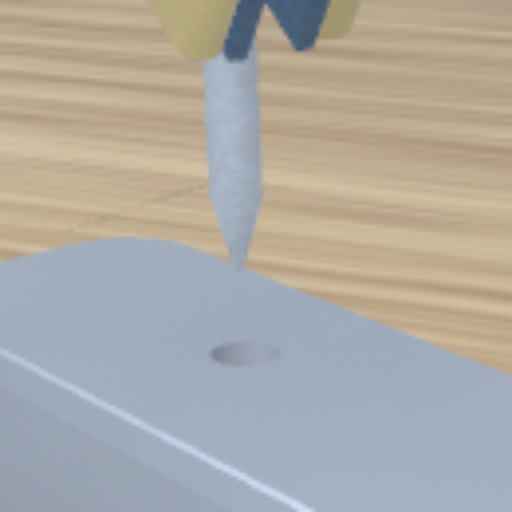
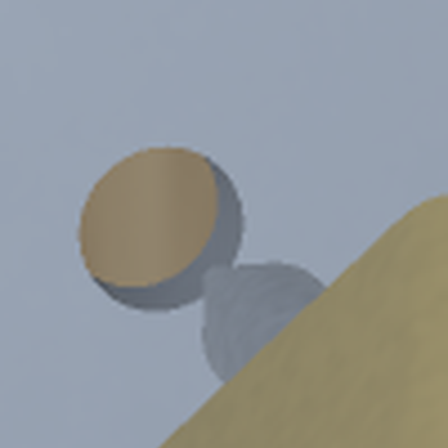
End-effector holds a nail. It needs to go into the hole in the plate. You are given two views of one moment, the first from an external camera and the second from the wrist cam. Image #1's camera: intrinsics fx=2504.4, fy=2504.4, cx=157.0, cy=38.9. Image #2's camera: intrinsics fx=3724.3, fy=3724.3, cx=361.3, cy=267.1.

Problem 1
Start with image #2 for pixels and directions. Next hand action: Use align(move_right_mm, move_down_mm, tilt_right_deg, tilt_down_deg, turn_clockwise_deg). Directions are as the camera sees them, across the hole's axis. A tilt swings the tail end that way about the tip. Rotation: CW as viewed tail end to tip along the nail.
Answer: align(0.2, 0.2, 0, 0, 0)
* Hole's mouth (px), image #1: (245, 353)
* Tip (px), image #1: (239, 271)
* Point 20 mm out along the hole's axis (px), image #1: (237, 144)
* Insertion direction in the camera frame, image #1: [0.04, 0.97, 0.22]
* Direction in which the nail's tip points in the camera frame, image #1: [0.05, 0.97, 0.22]
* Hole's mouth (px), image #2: (161, 229)
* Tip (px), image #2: (213, 276)
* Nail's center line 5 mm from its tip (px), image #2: (251, 312)
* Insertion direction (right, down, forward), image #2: [-0.31, -0.26, 0.92]
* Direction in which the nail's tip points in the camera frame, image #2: [-0.30, -0.25, 0.92]
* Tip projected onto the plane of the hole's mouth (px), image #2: (157, 224)
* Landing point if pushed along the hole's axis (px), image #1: (242, 353)
